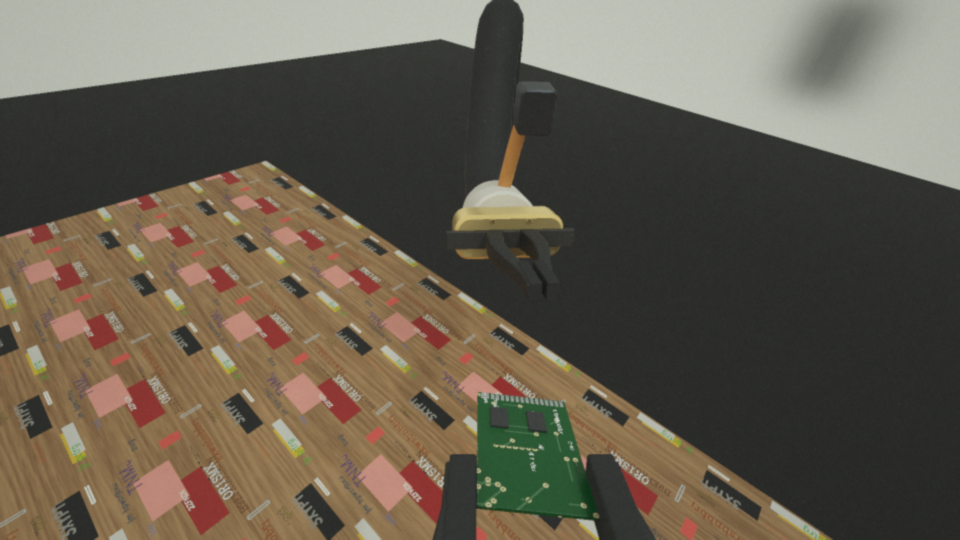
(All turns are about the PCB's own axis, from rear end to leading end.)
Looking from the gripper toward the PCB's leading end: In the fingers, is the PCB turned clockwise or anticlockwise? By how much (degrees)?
clockwise, 8°
